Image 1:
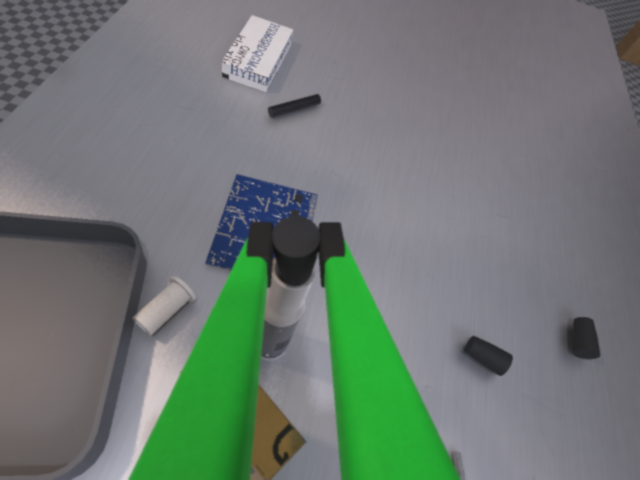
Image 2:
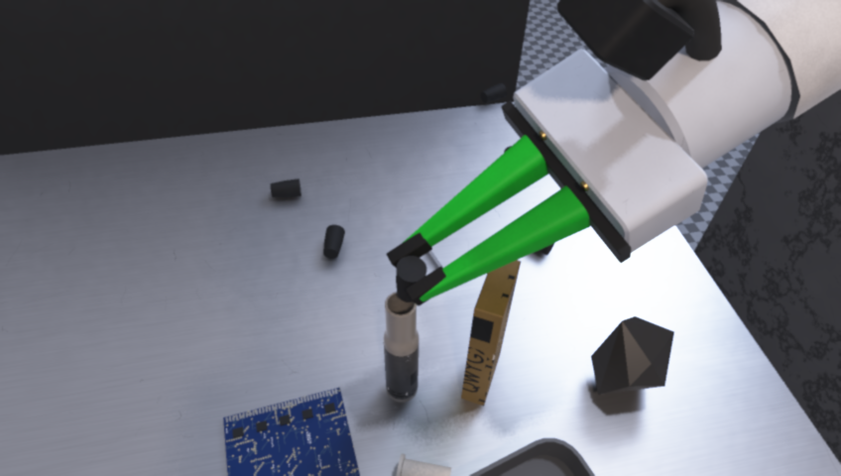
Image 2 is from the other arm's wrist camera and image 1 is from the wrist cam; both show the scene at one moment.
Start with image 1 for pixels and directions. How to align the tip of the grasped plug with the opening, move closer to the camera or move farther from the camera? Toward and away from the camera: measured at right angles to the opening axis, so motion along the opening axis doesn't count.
Farther

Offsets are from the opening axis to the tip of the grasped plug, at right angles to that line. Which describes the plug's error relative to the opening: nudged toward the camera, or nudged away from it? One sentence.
It's nudged toward the camera.
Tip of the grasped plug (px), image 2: [408, 292]
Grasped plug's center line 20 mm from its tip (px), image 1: [296, 242]

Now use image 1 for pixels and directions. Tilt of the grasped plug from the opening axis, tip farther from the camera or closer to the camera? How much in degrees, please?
Farther, 2.8 deg
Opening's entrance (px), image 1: [293, 268]

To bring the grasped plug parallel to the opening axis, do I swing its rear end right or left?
Right
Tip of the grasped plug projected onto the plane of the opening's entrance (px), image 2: [408, 300]
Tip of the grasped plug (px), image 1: [296, 270]
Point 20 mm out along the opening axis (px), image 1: [302, 242]
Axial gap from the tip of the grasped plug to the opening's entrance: 7.0 mm
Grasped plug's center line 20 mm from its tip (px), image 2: [411, 272]
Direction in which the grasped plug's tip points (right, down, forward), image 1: [-0.05, 0.52, 0.86]
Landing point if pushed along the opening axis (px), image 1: [293, 279]
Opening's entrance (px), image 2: [400, 303]
